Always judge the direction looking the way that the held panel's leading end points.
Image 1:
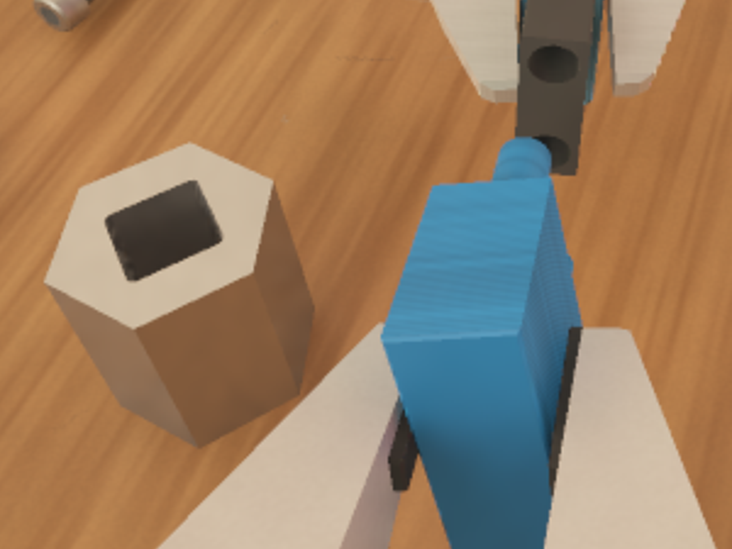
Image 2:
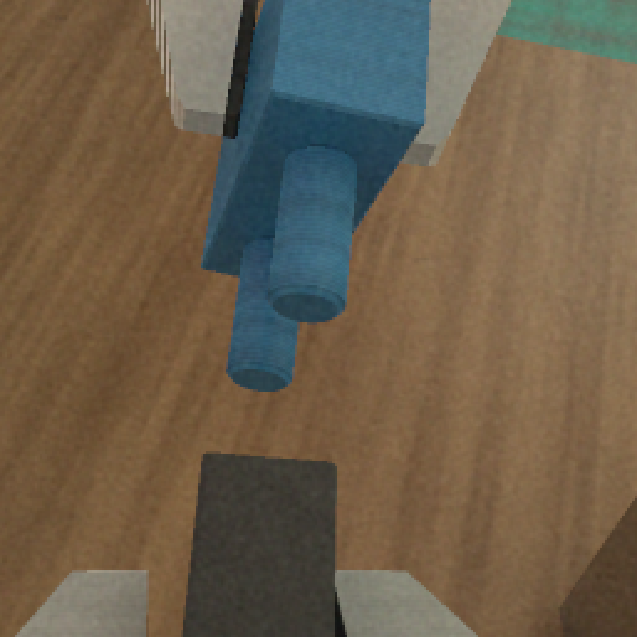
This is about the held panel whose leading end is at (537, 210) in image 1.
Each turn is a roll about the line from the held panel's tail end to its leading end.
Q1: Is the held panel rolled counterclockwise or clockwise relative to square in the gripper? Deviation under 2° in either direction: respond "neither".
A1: Counterclockwise

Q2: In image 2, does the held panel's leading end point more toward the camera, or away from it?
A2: Toward
